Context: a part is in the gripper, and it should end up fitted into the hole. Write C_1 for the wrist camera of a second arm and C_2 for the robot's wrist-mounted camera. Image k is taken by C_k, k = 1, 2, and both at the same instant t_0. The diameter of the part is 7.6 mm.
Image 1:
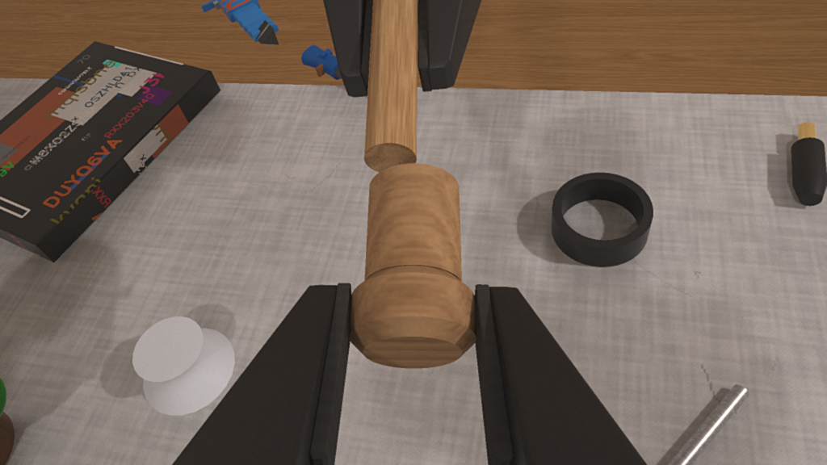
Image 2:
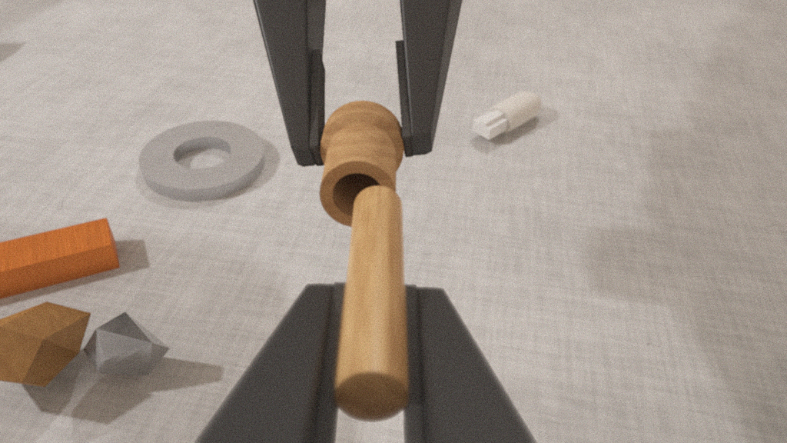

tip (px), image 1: x=390, y=159
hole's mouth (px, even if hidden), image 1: x=414, y=189
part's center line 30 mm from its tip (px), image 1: x=395, y=13
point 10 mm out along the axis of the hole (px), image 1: x=414, y=133
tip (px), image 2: x=378, y=207
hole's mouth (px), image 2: x=357, y=195
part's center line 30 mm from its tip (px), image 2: x=373, y=342
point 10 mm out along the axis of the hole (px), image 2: x=354, y=228
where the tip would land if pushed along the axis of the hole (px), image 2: x=378, y=191
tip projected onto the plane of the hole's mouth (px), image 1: x=389, y=187
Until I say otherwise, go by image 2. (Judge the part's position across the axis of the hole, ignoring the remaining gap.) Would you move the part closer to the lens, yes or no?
No
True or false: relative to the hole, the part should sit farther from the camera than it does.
True
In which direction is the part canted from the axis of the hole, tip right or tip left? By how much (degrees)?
0.0°
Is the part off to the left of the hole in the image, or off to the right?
It's off to the right.
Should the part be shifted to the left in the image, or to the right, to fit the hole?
It should be shifted to the left.
